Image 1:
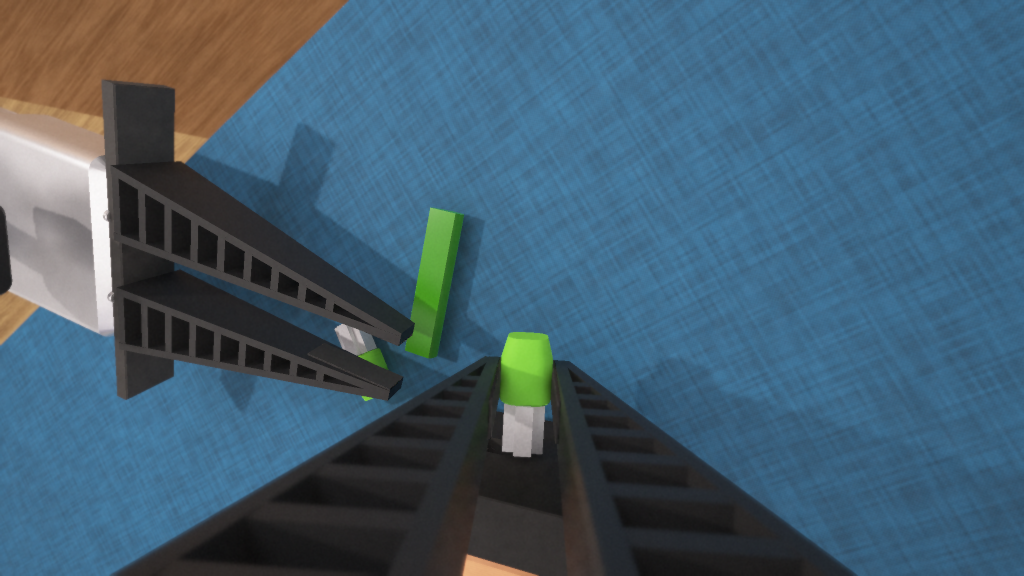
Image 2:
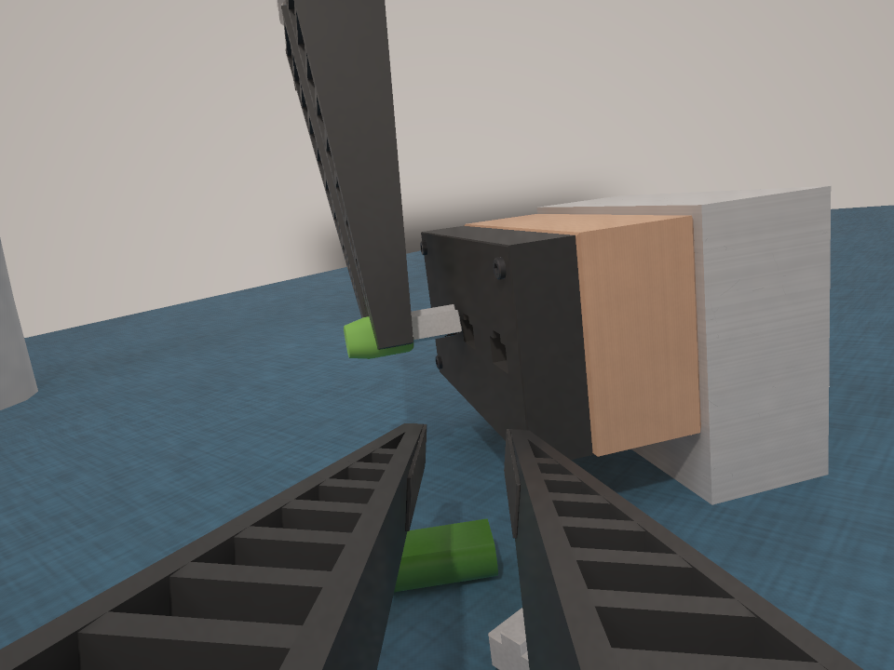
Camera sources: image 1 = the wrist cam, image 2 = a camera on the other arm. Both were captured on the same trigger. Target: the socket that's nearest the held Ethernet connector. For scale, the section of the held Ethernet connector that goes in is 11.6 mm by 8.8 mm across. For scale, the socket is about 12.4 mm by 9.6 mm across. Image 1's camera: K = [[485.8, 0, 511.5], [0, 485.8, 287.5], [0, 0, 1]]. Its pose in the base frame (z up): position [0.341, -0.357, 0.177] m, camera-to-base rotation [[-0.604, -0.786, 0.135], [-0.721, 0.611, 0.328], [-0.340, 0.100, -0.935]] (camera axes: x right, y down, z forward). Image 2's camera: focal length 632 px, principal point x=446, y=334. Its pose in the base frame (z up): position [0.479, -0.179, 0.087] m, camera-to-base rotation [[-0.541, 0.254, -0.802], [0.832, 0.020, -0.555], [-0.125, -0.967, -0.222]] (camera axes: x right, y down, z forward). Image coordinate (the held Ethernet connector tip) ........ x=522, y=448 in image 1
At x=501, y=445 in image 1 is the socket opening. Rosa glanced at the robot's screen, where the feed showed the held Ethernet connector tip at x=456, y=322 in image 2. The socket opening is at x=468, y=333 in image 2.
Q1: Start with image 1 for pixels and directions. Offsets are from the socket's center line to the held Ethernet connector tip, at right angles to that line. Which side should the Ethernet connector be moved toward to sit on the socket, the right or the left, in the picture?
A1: left

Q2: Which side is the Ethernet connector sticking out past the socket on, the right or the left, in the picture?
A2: right

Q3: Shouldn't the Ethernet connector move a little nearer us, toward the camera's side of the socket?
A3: No

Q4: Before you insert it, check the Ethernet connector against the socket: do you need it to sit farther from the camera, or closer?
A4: Farther

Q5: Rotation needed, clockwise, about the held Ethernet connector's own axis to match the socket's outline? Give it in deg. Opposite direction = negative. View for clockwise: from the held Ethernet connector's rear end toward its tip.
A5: 17

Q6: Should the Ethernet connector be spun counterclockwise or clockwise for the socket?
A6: Clockwise
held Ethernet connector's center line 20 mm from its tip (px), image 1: x=525, y=382
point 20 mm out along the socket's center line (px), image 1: x=504, y=381
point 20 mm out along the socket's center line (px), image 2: x=402, y=345
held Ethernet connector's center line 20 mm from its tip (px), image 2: x=392, y=334
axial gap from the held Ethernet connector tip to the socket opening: 1 mm
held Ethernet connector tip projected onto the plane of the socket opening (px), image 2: x=460, y=322
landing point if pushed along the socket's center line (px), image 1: x=522, y=453

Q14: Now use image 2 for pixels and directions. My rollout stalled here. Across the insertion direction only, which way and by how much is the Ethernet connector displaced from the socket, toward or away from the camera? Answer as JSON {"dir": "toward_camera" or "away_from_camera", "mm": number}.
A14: {"dir": "away_from_camera", "mm": 7}

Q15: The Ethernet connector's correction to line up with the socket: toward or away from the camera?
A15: Toward

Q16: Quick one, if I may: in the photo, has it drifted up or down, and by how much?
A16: Up, 4 mm

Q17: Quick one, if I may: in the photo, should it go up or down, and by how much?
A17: Down, 4 mm
